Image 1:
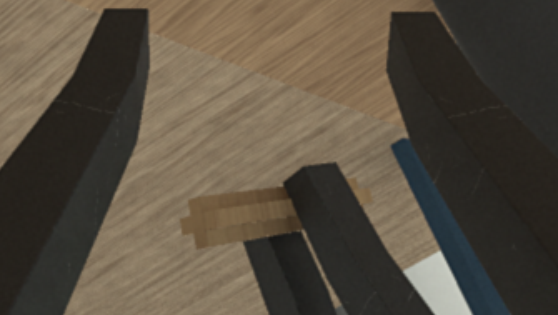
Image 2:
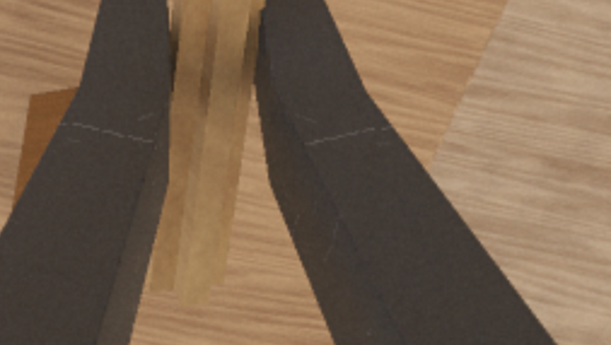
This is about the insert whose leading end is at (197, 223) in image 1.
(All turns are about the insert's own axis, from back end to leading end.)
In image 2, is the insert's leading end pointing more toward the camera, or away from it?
away

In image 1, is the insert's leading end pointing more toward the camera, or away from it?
toward

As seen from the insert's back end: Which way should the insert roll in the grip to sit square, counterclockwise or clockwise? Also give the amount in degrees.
17° clockwise
